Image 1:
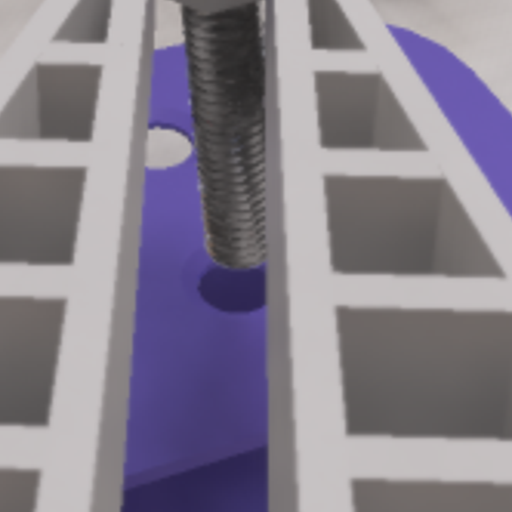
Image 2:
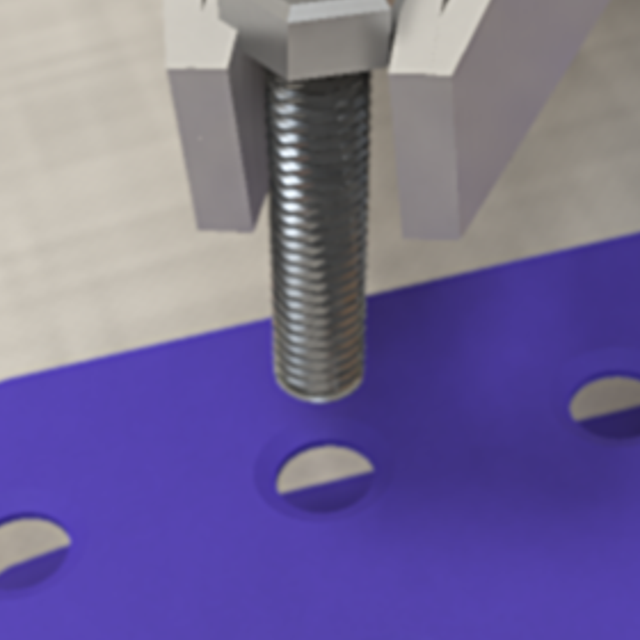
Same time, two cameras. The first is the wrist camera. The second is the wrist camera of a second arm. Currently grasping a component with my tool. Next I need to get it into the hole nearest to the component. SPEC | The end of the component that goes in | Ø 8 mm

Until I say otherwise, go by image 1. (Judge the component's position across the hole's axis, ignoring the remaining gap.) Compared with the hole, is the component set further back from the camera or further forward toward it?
Further forward

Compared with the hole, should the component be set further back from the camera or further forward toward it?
Further back
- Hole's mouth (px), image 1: (237, 277)
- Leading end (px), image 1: (241, 245)
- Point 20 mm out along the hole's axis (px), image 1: (243, 140)
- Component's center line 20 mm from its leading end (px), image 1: (229, 99)
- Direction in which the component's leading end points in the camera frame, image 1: [0.07, 0.83, 0.55]
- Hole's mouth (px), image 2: (324, 467)
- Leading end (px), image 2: (318, 372)
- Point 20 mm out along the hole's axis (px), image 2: (300, 300)
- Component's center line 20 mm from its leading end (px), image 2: (318, 192)
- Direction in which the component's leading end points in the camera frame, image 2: [-0.03, 0.66, 0.75]
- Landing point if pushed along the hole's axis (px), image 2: (328, 438)
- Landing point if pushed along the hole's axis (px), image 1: (238, 301)

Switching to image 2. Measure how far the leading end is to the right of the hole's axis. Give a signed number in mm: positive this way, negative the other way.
0.7

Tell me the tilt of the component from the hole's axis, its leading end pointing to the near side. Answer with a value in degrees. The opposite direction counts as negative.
-1
